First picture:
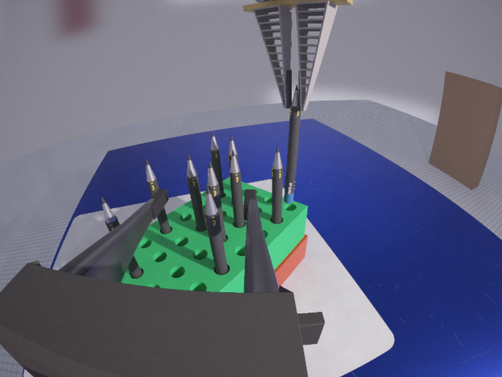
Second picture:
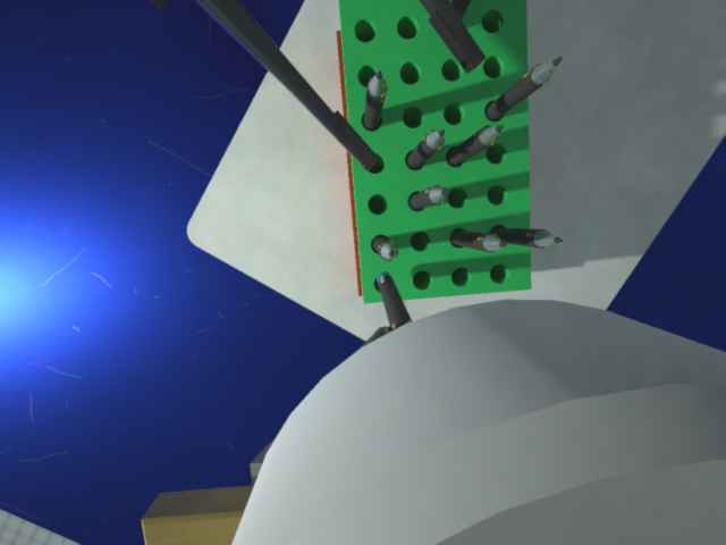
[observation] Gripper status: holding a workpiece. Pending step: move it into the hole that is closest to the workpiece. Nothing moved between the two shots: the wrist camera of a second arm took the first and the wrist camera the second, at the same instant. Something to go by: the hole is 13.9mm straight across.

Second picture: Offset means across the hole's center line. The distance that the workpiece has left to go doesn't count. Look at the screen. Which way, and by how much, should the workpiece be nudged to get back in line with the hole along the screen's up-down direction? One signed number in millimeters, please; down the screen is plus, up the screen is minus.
+5.1 mm
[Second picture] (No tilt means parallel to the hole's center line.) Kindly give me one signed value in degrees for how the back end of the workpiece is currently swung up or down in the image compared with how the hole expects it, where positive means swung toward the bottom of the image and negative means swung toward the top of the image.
+5°
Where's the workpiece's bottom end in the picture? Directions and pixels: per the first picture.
(288, 201)
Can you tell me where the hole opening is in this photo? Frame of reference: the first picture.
(290, 207)
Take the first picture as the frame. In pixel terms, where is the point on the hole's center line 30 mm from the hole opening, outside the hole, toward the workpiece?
(291, 183)
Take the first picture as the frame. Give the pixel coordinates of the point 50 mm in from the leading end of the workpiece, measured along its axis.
(292, 157)
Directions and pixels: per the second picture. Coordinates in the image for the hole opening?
(383, 283)
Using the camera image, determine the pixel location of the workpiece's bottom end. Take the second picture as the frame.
(384, 278)
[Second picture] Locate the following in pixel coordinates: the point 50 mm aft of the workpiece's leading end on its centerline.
(392, 300)
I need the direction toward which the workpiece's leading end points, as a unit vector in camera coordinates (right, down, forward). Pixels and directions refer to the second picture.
[-0.04, -0.23, 0.97]
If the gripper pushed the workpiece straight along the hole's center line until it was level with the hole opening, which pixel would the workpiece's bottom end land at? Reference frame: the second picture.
(383, 276)
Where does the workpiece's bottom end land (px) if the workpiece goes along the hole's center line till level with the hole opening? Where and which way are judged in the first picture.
(287, 209)
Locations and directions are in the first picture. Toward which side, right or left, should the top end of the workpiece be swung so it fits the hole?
left
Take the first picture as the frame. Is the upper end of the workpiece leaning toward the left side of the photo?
No
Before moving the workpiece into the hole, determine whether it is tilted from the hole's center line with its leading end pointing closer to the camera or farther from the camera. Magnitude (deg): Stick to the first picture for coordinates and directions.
closer, 5 degrees
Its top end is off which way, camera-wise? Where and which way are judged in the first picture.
Away from the camera.
